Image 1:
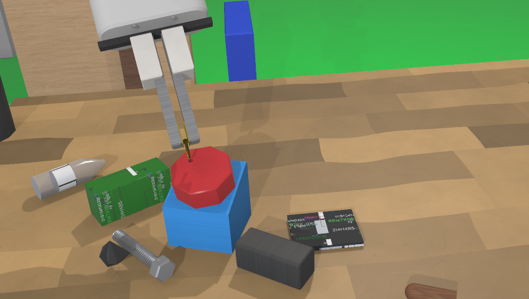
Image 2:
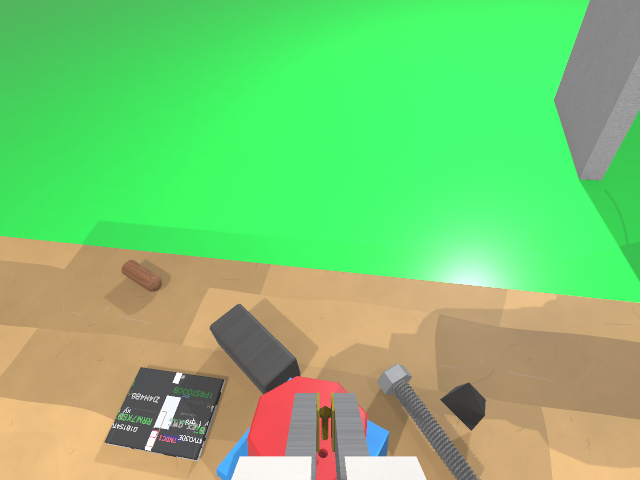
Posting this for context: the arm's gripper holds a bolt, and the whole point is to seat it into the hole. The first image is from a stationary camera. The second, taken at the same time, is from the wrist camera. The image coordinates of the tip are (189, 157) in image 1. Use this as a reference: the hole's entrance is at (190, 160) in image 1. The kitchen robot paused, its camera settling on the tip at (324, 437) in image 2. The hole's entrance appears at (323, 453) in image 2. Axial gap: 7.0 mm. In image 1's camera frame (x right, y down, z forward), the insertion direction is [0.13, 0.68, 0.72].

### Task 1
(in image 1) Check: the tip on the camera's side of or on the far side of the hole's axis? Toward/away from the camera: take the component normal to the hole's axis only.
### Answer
camera's side
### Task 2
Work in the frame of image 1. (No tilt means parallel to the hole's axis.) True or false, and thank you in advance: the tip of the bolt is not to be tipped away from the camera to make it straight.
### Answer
False
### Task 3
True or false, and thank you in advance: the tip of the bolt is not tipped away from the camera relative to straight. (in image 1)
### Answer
True
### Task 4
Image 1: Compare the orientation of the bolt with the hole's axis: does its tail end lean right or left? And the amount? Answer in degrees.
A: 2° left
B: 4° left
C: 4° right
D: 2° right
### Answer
C
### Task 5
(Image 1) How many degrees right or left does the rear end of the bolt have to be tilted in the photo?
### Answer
4° left.
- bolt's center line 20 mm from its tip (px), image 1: (185, 141)
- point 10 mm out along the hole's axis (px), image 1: (188, 153)
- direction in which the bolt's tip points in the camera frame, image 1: [0.08, 0.74, 0.67]
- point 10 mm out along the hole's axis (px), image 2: (324, 440)
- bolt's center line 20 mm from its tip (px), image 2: (325, 412)
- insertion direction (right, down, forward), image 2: [-0.07, 0.84, 0.55]
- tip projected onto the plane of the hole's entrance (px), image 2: (323, 446)
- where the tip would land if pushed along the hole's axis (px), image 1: (191, 163)
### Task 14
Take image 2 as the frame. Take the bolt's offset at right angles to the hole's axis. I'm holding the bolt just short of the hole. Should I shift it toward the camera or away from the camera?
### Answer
I should shift it toward the camera.
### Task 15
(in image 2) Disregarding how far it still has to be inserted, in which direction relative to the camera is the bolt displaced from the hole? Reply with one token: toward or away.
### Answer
away
